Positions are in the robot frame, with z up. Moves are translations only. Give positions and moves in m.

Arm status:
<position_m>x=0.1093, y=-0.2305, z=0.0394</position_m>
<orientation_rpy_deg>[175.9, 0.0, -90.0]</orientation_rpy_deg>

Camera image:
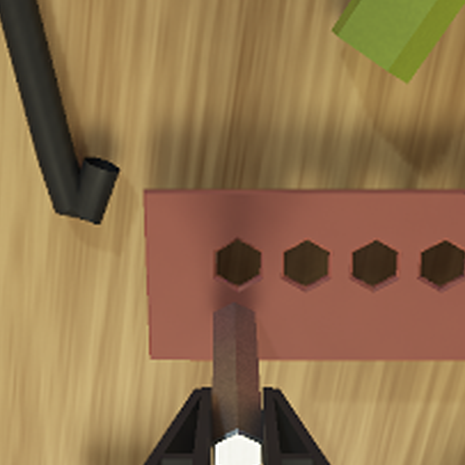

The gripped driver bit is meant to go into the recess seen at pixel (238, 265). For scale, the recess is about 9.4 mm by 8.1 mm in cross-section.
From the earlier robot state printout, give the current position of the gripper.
x=0.1093, y=-0.2305, z=0.0394
